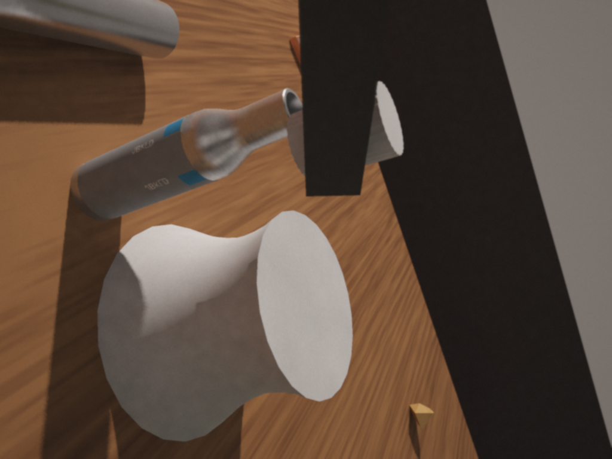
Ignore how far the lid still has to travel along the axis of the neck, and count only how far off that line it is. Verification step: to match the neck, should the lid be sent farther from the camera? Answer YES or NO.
YES
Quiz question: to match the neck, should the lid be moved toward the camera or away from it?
Away from it
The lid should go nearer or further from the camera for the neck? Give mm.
Further, 8.2 mm.
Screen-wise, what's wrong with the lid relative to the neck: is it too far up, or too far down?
It's too far down on the screen.
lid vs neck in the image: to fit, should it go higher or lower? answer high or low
high
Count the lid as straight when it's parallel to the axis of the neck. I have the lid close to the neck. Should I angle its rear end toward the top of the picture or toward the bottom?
Top
